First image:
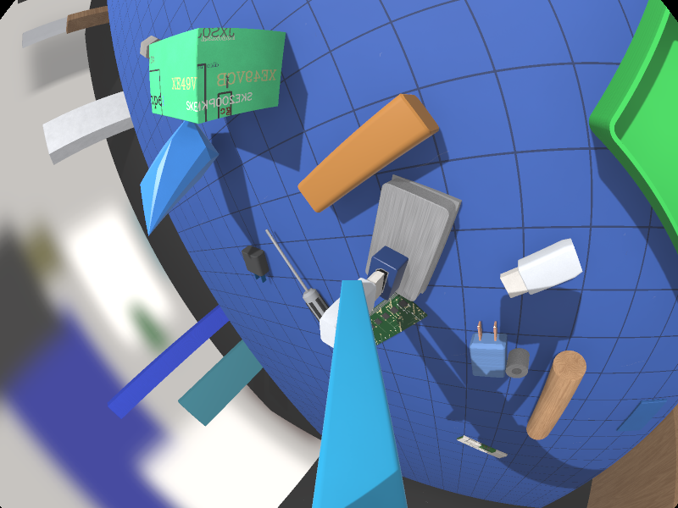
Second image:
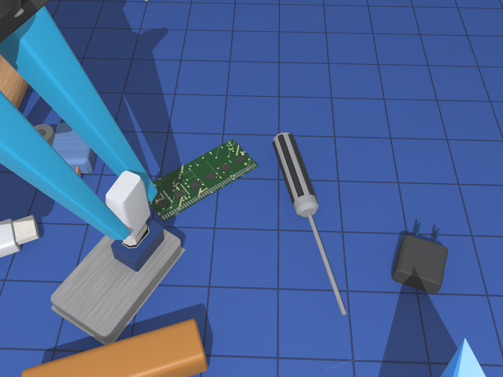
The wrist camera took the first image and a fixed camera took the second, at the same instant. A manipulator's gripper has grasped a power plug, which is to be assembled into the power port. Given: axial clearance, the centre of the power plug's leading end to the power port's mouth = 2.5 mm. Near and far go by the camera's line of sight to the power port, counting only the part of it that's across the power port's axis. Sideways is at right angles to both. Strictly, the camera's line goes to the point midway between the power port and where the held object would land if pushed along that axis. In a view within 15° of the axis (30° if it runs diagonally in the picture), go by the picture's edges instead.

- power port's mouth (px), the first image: (379, 279)
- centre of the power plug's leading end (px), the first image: (378, 281)
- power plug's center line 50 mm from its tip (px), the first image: (331, 330)
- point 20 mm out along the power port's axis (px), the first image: (362, 296)
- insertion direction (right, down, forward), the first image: [0.63, -0.48, 0.61]
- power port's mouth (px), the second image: (137, 236)
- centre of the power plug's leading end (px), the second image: (136, 234)
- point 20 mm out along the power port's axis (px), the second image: (134, 220)
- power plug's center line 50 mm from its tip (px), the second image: (124, 190)
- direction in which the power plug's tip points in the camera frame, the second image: [-0.05, 0.56, 0.83]
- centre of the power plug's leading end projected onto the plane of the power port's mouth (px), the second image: (137, 236)
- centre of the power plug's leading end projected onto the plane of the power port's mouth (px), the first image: (380, 279)

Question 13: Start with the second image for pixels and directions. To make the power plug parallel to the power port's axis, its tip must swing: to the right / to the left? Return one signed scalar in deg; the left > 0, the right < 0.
2

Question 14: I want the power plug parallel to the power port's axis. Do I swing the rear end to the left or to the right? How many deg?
right, 2°
